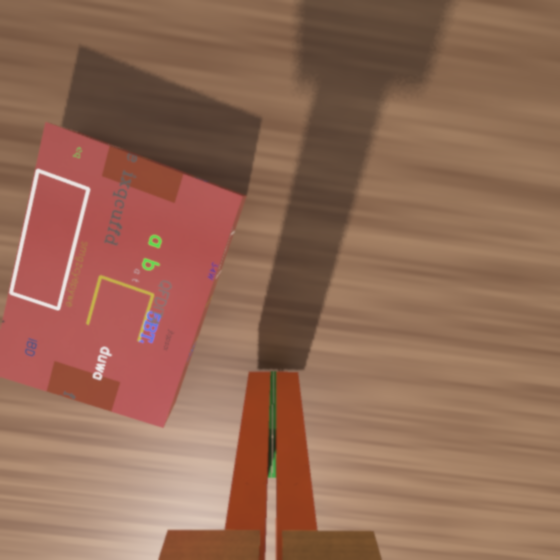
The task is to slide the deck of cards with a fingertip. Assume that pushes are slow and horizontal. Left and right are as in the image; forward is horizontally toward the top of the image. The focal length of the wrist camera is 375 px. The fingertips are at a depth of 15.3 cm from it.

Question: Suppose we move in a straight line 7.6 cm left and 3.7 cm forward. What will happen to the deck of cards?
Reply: It slides, and turns clockwise by about 40° (seen from above).
